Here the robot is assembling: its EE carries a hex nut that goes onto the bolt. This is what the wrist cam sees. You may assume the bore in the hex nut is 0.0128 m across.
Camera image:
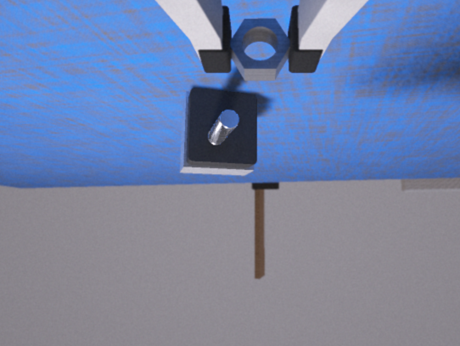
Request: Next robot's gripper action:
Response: Swing the hex nut's tail end 17° right, pivoting on its leading end. Move the hex nut 5.8 mm right and 0.7 mm toward the bottom of the picture. Then guide it straight on.
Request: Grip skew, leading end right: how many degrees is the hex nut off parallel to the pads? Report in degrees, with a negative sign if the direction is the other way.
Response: 0
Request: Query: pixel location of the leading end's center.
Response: [259, 57]
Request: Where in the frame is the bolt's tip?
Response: [229, 118]
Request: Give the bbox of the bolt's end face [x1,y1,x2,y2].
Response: [220, 109, 239, 128]
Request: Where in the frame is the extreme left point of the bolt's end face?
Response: [219, 118]
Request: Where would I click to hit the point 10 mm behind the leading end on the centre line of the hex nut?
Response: [260, 43]
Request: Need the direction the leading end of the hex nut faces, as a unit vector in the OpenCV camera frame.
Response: [0.00, 0.19, 0.98]
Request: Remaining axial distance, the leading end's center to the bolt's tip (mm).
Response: 77.3 mm
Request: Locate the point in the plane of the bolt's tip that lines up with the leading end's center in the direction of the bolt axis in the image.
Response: [219, 116]
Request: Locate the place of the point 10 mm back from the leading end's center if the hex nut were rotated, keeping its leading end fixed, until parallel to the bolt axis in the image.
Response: [268, 44]
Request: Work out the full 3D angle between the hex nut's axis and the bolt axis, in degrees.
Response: 17
